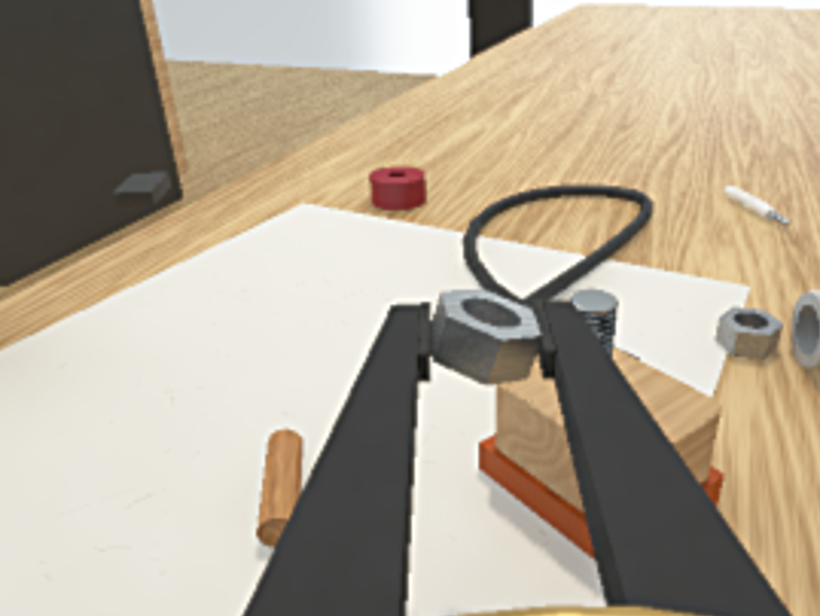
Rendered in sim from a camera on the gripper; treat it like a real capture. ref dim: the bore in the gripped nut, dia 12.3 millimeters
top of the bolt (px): (594, 298)
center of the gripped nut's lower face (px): (476, 357)
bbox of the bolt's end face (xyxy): [570, 288, 618, 310]
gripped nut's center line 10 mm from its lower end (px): (491, 313)
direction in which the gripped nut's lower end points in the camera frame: [-0.28, 0.87, 0.40]
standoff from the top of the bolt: 3 mm
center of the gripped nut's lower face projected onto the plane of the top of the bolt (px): (476, 370)

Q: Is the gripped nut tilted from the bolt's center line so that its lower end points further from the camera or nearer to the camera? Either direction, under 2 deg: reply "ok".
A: nearer

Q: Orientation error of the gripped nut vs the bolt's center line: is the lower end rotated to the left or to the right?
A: left

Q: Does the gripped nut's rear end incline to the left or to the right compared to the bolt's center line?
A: right

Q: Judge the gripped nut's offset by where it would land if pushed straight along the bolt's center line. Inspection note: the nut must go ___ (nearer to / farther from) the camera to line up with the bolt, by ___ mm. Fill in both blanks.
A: Farther from, 34 mm

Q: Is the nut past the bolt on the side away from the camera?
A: No

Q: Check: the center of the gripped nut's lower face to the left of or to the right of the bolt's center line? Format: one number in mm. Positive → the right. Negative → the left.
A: -25
